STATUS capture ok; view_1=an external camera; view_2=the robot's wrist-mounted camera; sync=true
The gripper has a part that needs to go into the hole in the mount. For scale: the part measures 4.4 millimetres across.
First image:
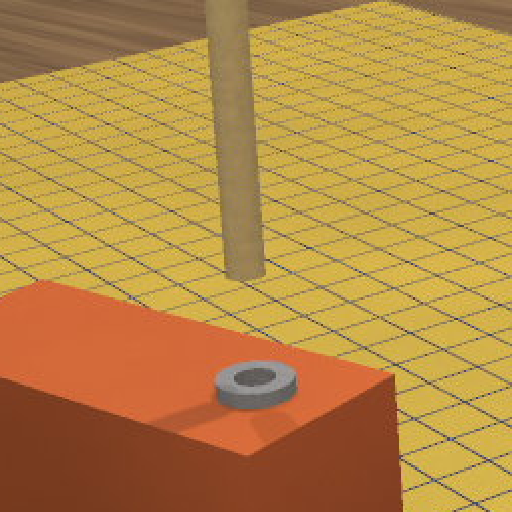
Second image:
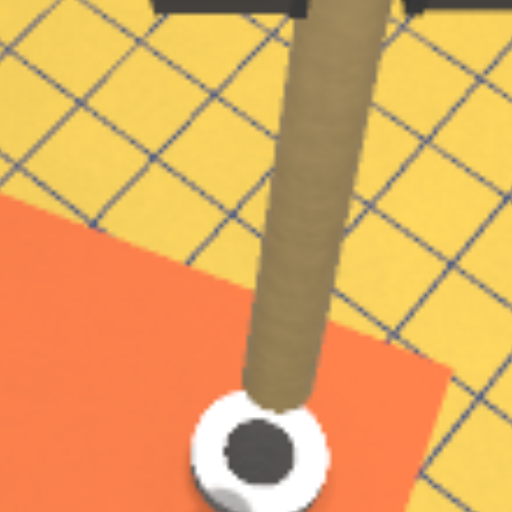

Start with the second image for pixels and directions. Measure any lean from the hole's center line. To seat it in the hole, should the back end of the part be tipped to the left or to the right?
right

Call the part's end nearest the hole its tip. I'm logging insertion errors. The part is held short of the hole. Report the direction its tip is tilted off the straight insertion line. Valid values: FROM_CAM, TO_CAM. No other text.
TO_CAM

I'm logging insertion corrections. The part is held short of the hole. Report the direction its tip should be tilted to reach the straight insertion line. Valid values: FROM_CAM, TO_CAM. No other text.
FROM_CAM
